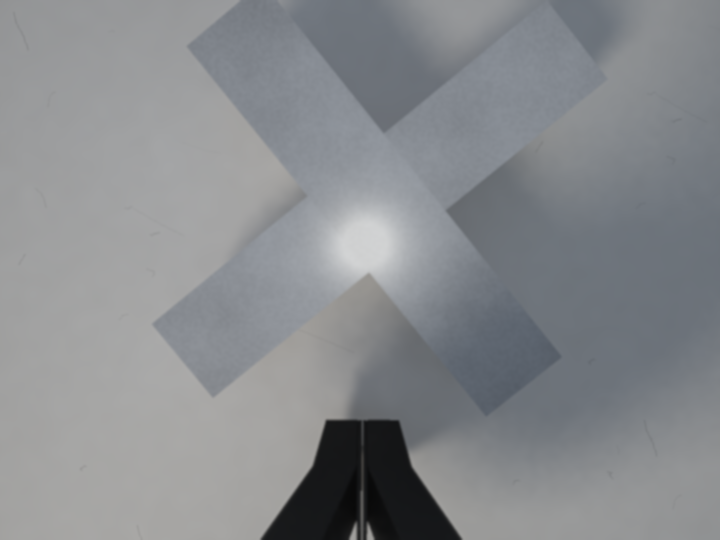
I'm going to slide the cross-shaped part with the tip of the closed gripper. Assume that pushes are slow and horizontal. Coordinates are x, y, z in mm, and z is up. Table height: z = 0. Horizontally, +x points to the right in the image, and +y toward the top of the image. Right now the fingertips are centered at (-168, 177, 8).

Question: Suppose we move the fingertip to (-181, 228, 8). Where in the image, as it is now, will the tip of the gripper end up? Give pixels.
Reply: (312, 257)

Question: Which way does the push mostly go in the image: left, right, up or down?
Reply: up

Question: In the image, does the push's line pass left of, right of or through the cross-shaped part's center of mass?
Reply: Left of it

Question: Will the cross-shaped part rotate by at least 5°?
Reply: Yes.

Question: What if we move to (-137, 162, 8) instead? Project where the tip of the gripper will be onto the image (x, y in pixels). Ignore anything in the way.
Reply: (477, 500)

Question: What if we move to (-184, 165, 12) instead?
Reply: (304, 496)
